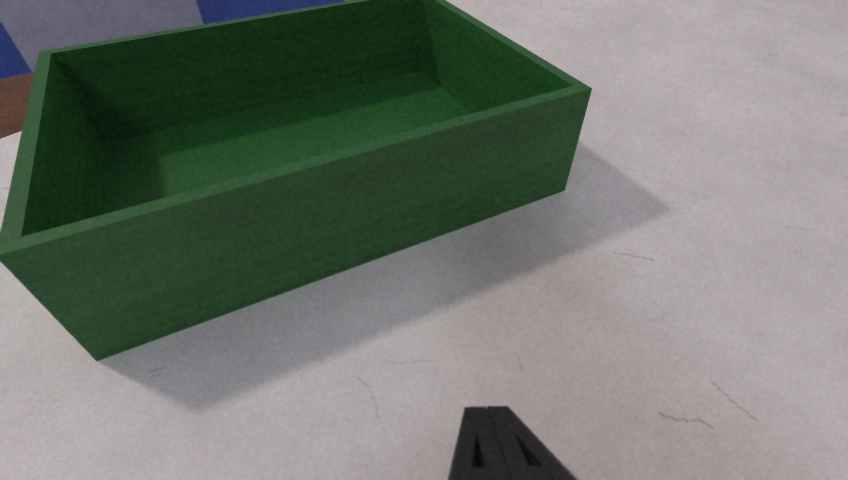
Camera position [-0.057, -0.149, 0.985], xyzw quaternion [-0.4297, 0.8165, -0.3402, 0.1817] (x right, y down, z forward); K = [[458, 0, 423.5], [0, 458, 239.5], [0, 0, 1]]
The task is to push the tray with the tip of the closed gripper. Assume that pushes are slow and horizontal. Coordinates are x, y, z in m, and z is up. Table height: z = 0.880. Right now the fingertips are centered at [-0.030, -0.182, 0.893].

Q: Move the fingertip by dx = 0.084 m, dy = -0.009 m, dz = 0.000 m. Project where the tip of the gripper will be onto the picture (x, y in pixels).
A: [338, 194]

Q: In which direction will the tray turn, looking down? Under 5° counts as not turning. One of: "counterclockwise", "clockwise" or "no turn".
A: no turn

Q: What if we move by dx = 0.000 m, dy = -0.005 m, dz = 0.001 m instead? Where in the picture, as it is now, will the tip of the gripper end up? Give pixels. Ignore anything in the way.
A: [507, 406]

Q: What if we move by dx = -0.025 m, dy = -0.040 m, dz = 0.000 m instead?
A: [714, 412]
